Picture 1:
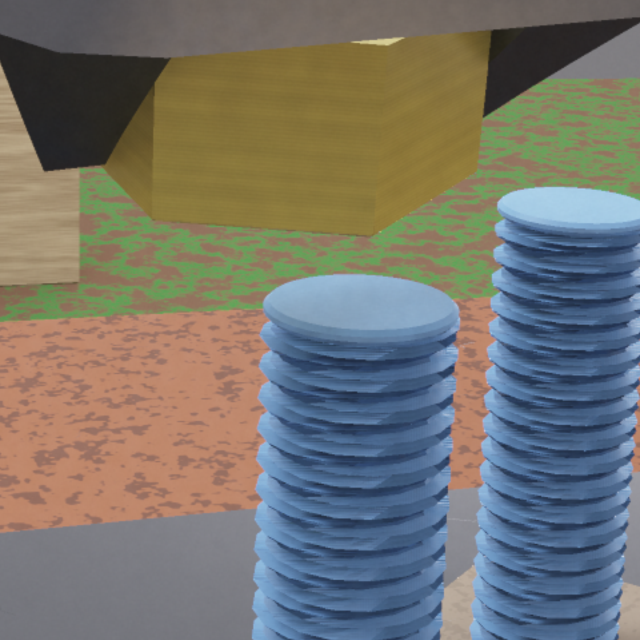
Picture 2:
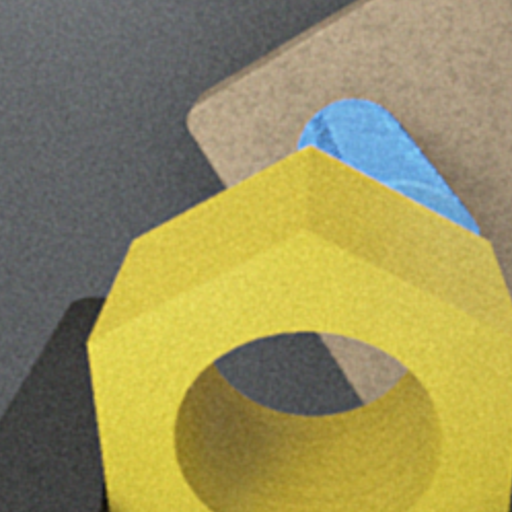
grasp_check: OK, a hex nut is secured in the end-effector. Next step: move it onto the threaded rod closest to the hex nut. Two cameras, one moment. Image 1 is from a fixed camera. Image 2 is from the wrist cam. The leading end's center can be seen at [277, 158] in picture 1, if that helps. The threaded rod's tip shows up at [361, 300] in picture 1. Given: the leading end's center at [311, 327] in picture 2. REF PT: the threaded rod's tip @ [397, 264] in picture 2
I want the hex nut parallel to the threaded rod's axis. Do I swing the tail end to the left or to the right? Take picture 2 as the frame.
Right
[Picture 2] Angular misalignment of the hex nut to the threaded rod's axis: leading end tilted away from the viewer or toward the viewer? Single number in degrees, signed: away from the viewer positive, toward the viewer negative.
-8
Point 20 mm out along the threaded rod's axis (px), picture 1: [369, 133]
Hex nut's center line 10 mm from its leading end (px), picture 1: [281, 72]
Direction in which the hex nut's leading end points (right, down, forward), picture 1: [-0.08, 0.91, 0.41]
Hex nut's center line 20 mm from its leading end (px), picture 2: [307, 442]
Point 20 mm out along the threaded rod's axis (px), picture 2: [421, 322]
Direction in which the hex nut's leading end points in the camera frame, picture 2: [0.02, -0.43, 0.90]
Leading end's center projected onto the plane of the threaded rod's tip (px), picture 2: [306, 274]
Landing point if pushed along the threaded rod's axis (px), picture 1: [272, 315]
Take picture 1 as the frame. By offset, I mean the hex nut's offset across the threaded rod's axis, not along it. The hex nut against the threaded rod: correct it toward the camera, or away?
away
